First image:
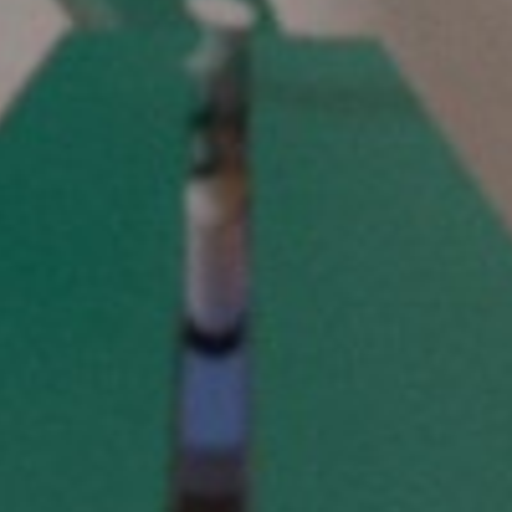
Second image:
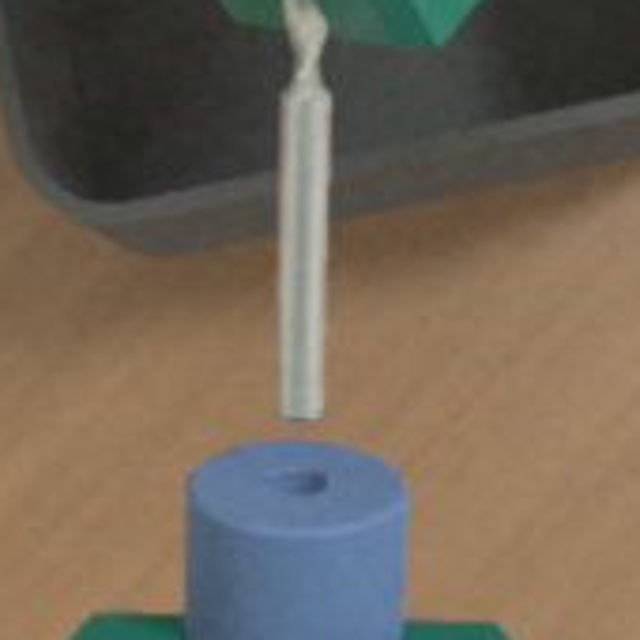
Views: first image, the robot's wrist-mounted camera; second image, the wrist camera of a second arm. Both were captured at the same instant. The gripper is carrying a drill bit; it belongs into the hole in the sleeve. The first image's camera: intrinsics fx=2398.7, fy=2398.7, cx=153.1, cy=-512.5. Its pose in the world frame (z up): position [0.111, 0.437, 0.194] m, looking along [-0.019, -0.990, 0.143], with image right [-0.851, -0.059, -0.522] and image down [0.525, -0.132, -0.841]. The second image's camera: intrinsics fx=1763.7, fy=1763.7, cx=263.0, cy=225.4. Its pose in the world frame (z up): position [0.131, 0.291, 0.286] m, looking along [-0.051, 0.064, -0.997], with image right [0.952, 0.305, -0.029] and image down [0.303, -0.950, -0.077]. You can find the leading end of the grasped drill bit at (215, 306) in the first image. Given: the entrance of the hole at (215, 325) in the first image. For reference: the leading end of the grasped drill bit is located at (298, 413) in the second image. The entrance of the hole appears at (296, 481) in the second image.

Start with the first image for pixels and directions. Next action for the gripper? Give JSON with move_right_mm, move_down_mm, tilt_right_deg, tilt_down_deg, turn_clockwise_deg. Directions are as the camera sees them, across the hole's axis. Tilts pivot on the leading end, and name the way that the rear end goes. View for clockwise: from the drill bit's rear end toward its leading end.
{"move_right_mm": 0.0, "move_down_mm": -0.1, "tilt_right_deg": 0, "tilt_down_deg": 0, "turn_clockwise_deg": 0}
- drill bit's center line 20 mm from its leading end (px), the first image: (217, 203)
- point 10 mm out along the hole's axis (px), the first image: (216, 280)
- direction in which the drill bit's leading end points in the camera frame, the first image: [0.02, 0.56, 0.83]
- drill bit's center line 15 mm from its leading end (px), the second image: (303, 190)
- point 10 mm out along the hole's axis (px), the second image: (299, 337)
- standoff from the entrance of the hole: 4.7 mm
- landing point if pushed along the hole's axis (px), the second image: (297, 480)
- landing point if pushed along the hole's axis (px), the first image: (215, 327)
